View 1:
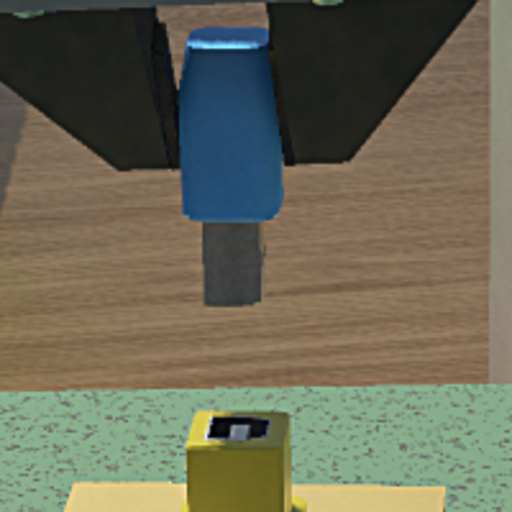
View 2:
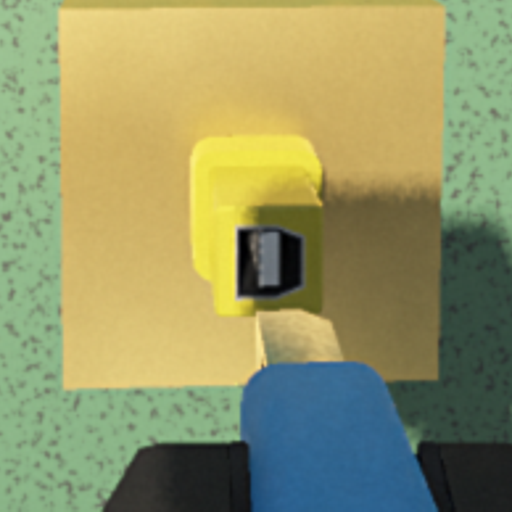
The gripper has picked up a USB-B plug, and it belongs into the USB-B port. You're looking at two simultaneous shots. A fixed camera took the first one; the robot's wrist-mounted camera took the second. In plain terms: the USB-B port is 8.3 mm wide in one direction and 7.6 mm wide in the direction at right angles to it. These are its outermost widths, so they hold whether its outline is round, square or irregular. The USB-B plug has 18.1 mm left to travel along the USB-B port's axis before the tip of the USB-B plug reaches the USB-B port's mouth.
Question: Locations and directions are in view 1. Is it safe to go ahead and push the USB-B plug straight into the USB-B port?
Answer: Yes. It's lined up and straight, so slide it straight in.
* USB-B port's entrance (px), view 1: (238, 428)
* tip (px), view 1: (235, 297)
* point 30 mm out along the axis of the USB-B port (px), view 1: (232, 209)
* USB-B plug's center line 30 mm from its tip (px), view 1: (229, 71)
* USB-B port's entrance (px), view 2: (269, 262)
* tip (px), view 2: (292, 348)
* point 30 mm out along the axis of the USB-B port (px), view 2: (312, 426)
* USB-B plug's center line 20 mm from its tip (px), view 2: (330, 494)
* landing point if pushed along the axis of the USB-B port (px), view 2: (270, 262)
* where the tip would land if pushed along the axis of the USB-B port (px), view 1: (238, 428)
